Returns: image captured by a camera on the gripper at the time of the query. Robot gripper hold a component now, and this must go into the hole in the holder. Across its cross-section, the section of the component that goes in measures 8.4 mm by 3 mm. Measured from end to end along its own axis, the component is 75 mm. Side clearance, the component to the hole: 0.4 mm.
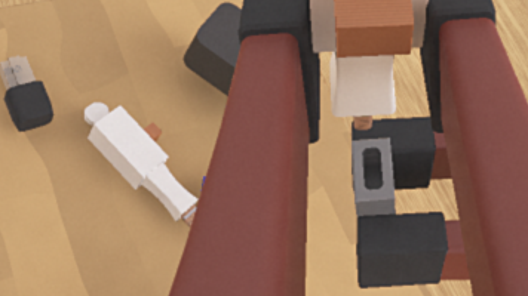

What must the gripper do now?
Swing the component's back end 3 deg left and 2 deg away from the camera, pivoting on its tip. Move the component 1.0 mm right and 2.1 mm away from the camera. Then push it straight in.
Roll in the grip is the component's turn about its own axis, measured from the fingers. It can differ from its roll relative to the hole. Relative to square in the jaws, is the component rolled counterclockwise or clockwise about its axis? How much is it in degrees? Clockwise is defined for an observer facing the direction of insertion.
0 deg
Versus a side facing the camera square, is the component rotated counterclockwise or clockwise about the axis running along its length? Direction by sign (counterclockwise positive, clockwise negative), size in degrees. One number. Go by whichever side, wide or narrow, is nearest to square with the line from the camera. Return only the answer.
5
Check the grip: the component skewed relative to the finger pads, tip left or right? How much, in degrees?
left, 3 deg
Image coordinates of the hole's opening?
[372, 168]
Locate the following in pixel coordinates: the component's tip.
[361, 108]
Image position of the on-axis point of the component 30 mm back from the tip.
[364, 10]
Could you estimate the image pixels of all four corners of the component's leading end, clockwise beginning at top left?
[352, 88], [368, 87], [371, 129], [354, 129]
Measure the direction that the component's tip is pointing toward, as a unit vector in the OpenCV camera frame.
[-0.03, 0.59, 0.81]
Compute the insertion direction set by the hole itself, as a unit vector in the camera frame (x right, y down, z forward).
[0.03, 0.62, 0.79]
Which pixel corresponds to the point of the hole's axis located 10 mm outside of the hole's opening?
[370, 144]
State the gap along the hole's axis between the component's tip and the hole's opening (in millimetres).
27.7 mm
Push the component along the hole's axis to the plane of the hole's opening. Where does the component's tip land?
[368, 178]
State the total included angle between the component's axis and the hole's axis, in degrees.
4 deg
